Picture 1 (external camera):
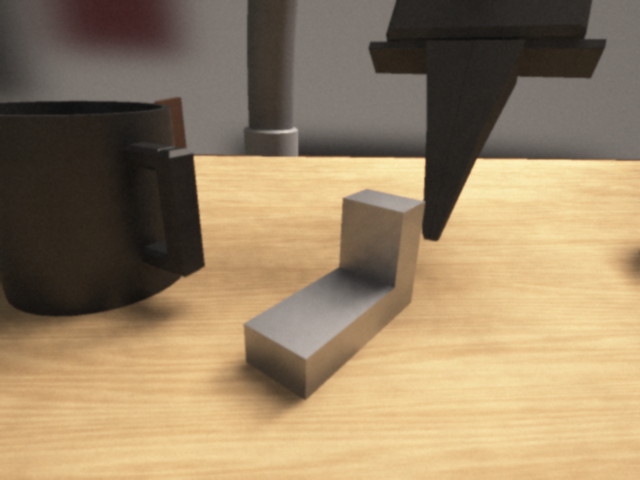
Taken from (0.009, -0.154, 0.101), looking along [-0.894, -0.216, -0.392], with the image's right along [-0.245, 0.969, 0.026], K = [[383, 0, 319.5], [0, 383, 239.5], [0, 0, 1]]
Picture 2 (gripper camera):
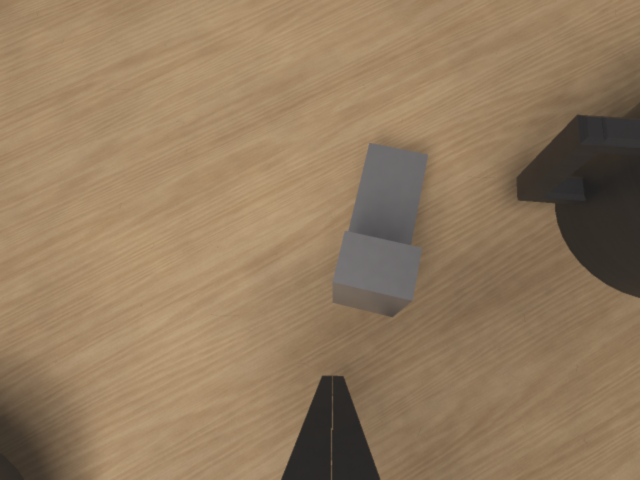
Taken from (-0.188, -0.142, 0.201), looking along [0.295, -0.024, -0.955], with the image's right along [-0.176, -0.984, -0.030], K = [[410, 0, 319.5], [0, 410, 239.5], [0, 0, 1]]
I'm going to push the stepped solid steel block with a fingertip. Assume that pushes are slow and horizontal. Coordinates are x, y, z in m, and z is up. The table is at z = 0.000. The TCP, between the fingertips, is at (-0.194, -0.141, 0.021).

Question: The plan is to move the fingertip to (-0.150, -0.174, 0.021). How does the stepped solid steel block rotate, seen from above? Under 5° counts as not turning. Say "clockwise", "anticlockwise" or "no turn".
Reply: anticlockwise

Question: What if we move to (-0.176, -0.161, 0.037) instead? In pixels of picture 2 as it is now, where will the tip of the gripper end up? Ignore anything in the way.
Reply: (373, 325)

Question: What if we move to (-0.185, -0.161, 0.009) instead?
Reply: (372, 352)

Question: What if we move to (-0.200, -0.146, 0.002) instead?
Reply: (345, 392)
